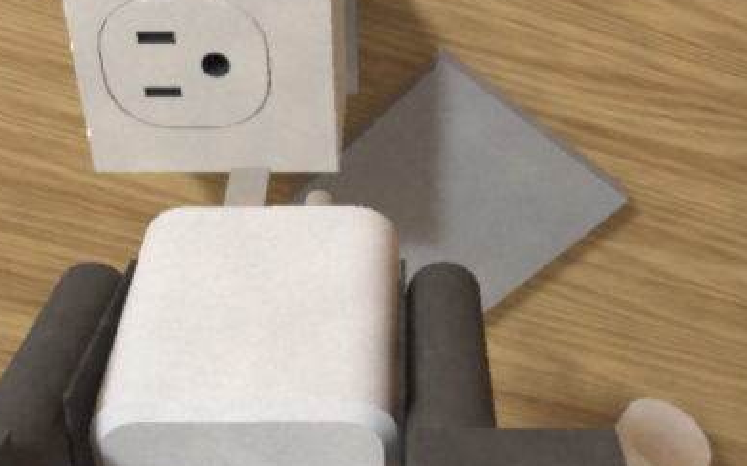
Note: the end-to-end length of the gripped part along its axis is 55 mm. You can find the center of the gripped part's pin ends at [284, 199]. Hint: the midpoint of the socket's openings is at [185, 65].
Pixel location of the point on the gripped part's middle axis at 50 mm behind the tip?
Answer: [250, 443]
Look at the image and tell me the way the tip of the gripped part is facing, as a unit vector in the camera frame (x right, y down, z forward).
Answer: [-0.01, -0.52, 0.85]
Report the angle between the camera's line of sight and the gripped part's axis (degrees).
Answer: 39 deg
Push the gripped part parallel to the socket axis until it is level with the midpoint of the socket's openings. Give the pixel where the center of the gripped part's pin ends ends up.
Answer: [302, 72]
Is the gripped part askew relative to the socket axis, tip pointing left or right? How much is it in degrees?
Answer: 0 deg
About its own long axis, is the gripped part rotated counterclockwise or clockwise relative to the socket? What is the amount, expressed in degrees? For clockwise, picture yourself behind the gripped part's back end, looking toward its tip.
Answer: 0 deg
